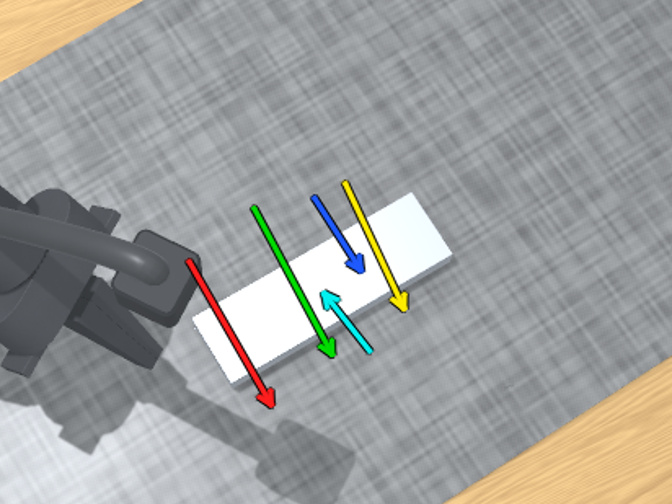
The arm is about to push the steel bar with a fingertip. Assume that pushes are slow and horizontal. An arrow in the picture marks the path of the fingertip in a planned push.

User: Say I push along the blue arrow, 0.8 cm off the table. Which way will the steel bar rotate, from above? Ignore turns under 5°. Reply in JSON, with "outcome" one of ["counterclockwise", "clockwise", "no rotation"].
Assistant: {"outcome": "clockwise"}
